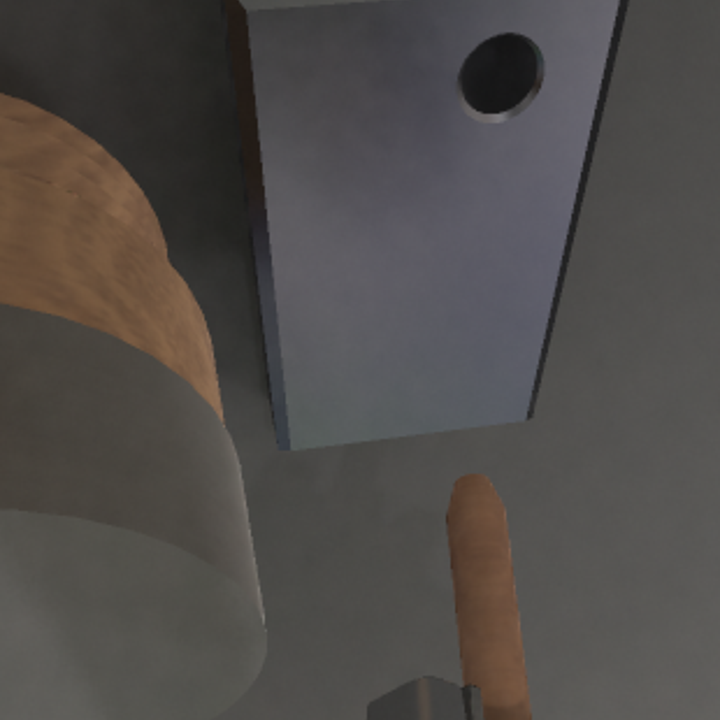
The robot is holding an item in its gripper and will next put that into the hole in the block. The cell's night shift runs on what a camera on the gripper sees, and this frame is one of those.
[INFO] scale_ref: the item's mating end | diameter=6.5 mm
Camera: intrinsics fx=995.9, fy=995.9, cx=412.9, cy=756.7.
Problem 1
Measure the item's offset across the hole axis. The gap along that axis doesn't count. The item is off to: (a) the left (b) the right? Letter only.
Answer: a
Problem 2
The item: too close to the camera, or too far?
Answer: Too far
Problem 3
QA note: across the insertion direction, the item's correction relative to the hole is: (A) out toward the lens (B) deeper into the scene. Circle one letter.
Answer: A
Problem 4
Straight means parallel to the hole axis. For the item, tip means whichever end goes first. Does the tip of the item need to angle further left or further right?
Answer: Further left
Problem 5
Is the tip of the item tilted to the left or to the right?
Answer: The tip is tilted to the right.
